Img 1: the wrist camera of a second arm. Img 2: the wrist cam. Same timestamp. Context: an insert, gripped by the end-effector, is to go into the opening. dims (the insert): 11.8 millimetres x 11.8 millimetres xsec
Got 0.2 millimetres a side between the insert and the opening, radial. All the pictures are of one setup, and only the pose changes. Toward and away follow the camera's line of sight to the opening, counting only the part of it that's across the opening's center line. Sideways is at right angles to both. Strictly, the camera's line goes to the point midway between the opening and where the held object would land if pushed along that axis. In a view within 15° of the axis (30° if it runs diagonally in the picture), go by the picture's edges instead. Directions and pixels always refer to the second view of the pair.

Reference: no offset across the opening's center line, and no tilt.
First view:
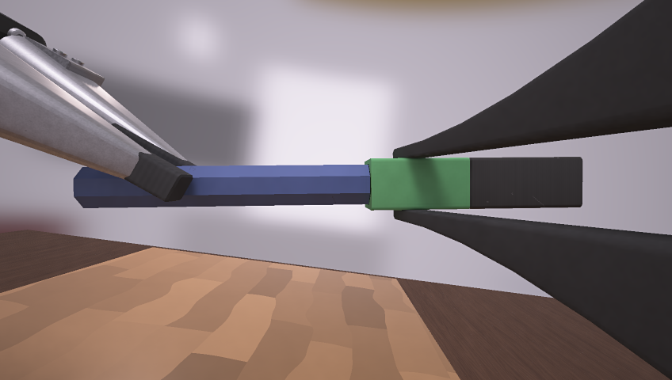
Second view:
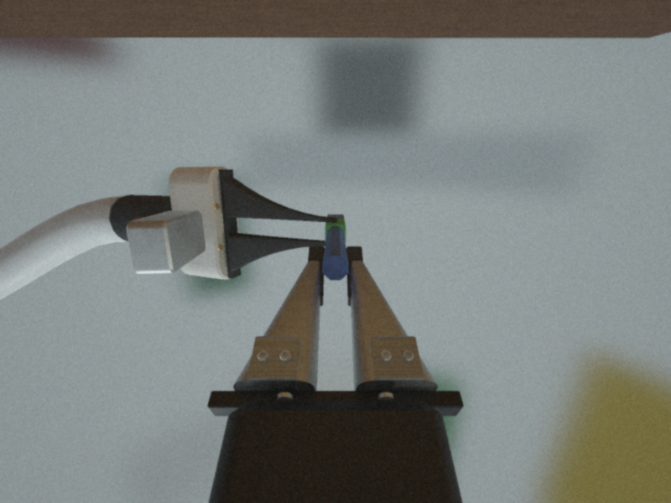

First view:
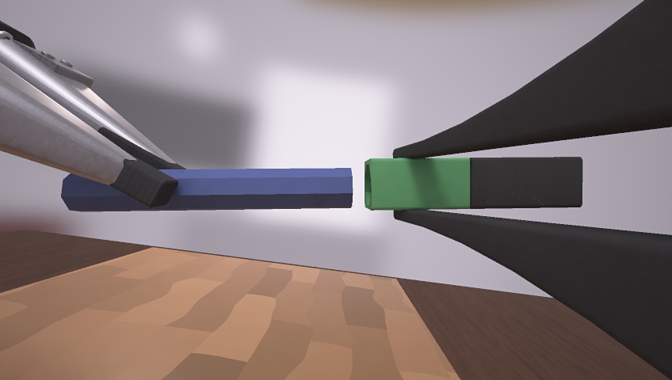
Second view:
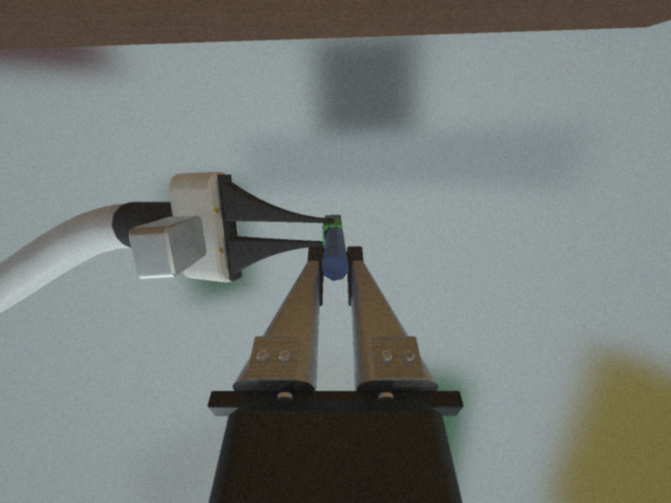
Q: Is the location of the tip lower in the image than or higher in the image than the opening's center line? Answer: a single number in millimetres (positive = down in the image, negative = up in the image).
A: -1.2

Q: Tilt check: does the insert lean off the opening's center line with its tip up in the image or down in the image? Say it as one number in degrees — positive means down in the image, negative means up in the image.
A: 0

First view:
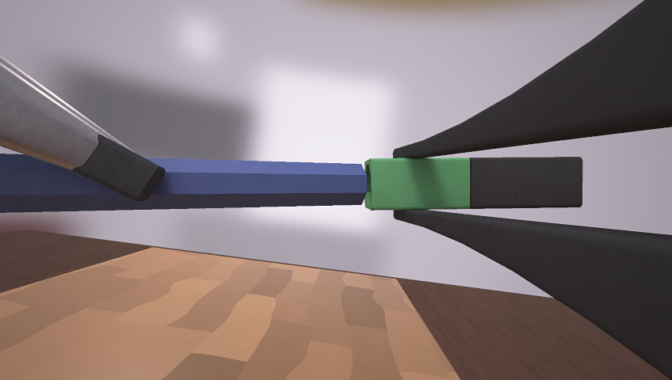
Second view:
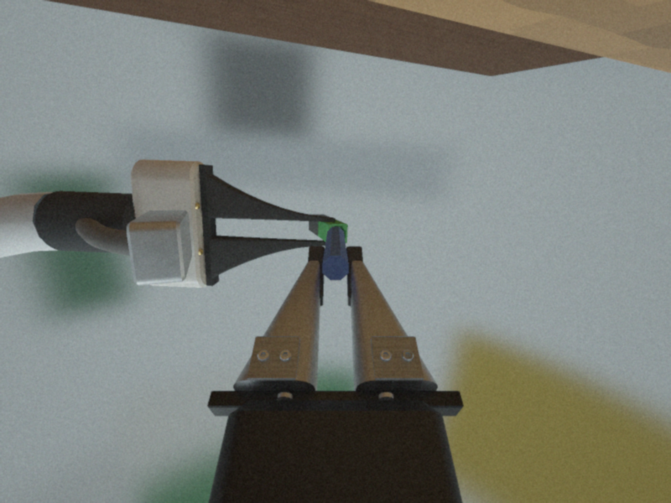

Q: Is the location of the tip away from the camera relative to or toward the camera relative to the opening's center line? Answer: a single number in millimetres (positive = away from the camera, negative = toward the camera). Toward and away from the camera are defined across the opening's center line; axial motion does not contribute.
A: -2.7

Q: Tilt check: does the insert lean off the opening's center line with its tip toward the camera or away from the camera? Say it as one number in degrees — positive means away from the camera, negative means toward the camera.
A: 16

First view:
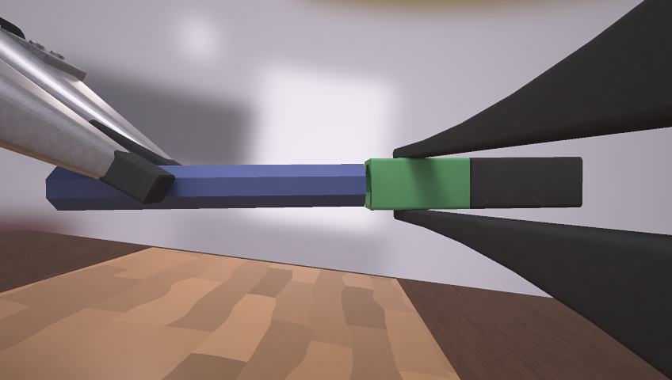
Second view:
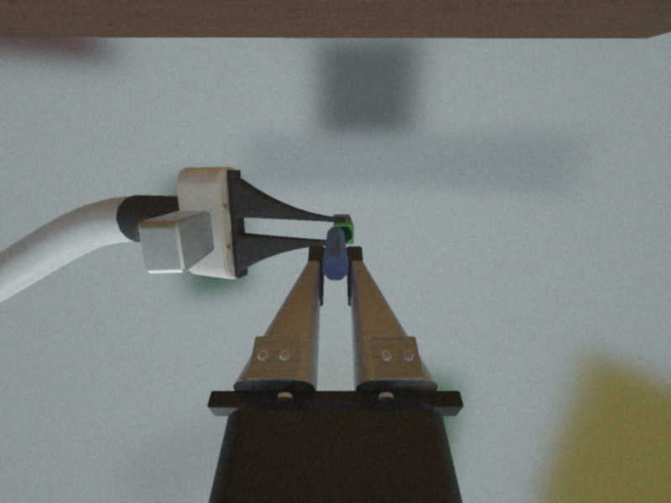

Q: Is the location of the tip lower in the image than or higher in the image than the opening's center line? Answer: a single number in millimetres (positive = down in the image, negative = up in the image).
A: -0.2

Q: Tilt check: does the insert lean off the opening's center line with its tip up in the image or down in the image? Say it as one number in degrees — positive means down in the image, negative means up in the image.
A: 0

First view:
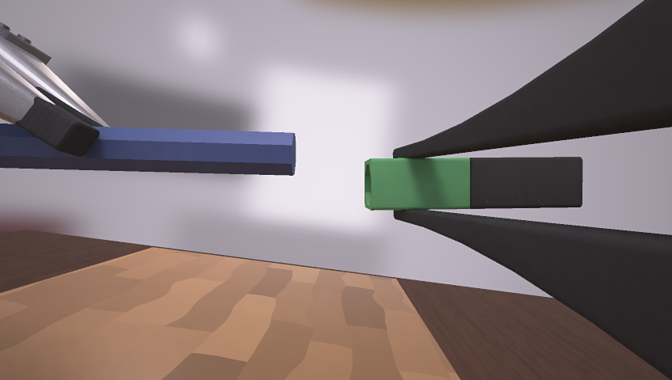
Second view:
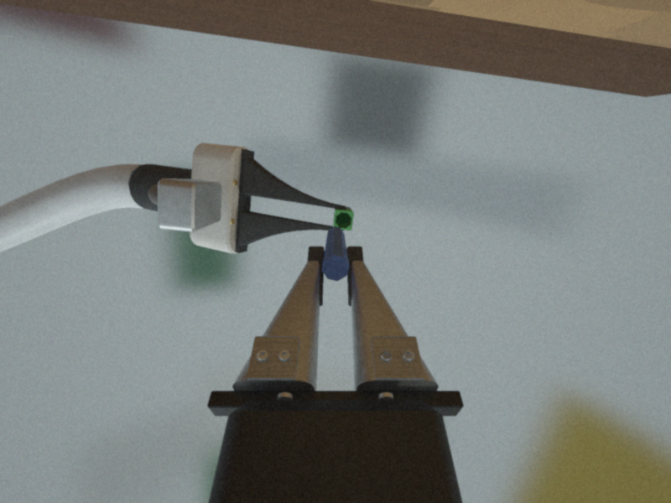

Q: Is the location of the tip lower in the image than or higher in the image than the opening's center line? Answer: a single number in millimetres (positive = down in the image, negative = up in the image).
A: 8.1

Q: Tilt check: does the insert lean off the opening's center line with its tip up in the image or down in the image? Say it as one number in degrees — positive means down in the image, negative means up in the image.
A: -2
